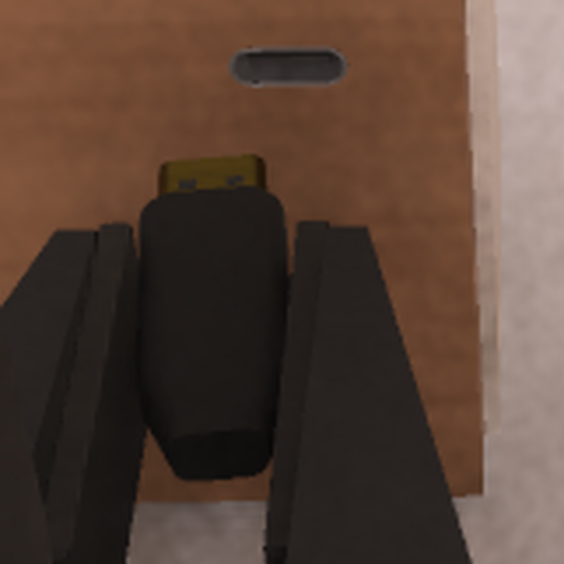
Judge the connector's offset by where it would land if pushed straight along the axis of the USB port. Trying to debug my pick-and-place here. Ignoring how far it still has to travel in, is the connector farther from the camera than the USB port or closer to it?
Farther
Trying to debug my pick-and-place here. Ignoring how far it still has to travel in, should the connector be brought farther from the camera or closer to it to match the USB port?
Closer
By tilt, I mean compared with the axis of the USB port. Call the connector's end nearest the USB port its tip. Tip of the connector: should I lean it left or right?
Right.
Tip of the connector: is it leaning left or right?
Left.
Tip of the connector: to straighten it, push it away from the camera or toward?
Toward
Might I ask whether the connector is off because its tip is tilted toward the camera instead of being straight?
No
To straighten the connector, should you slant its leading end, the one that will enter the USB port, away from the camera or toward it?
toward
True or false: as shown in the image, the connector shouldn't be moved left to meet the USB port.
True
